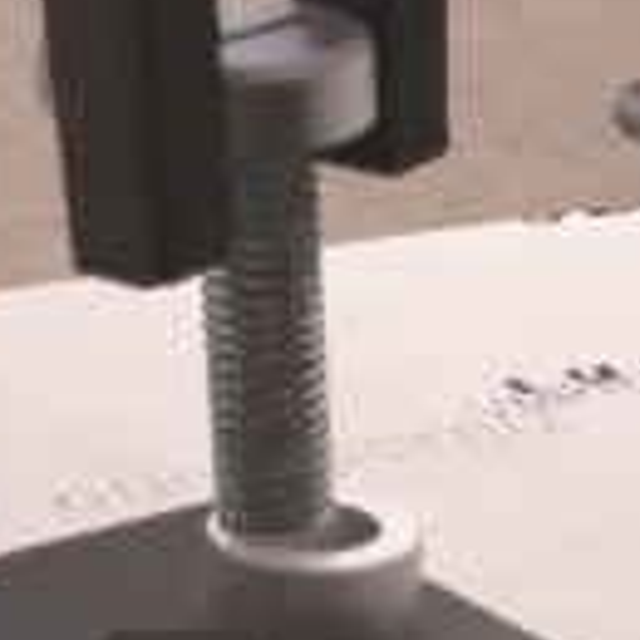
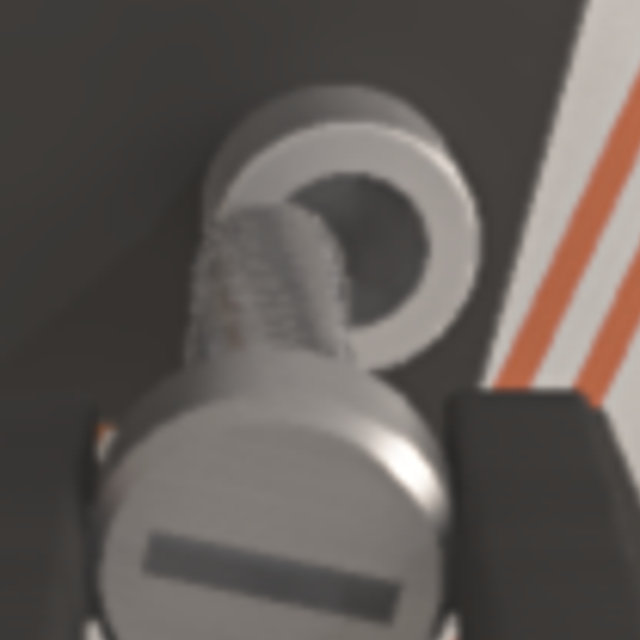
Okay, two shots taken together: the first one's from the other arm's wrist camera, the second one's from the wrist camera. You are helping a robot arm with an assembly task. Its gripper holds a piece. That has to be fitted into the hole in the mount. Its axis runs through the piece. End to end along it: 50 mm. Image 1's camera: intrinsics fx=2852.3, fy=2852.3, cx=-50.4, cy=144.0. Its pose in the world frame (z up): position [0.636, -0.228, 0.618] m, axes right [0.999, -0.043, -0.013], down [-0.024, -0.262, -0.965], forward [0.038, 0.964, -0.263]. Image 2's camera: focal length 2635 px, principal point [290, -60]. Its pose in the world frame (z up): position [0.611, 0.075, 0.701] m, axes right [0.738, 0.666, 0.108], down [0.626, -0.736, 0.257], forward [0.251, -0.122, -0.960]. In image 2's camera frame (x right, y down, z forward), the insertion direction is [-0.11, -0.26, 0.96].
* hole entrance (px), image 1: [314, 526]
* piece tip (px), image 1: [275, 520]
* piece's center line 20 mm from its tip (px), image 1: [264, 332]
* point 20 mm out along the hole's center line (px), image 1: [318, 335]
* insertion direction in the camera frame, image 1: [0.01, 0.96, 0.26]
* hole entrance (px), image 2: [346, 252]
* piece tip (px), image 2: [269, 268]
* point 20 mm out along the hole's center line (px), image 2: [381, 354]
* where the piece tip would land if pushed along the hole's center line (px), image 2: [266, 256]
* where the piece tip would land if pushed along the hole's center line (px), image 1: [274, 544]

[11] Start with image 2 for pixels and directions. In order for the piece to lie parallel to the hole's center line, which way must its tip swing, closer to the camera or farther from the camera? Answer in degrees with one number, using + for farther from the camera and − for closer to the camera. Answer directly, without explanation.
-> -2

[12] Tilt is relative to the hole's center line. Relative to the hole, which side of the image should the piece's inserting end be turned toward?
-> Left

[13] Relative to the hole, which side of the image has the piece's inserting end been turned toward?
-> Right

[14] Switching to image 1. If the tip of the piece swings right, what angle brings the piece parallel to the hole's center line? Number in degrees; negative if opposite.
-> -4

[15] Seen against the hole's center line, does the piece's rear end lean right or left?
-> left
